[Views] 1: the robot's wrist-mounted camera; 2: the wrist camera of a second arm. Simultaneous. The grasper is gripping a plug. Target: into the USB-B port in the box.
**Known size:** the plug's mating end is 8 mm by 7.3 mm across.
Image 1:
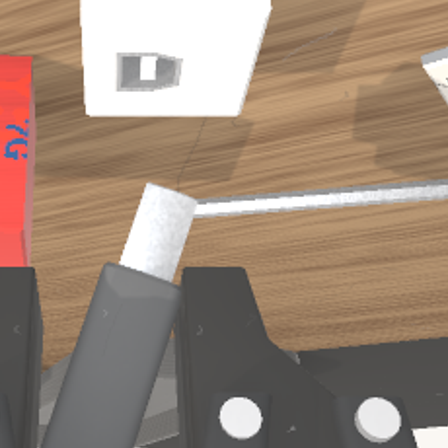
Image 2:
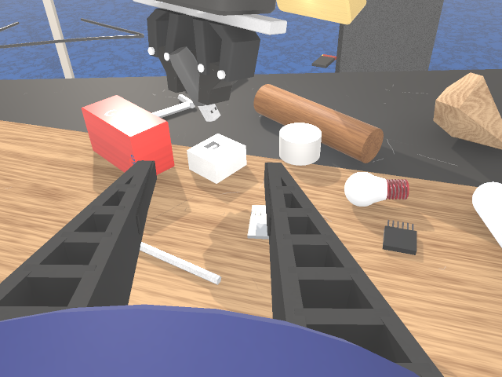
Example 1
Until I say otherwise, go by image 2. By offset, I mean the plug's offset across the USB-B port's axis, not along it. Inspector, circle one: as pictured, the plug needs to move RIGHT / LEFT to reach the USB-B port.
Left
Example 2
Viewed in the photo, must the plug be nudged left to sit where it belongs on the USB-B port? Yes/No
Yes
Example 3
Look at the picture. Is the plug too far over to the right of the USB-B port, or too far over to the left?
right
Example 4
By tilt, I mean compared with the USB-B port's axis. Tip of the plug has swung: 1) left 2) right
2
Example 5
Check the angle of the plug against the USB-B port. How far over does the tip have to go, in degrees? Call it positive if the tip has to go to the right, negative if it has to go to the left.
-23°
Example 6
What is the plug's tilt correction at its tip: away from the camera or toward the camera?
The tip needs 5° away from the camera.
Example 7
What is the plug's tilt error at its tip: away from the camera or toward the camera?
The tip is off by 5° toward the camera.
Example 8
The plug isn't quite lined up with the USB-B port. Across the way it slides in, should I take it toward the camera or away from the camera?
away
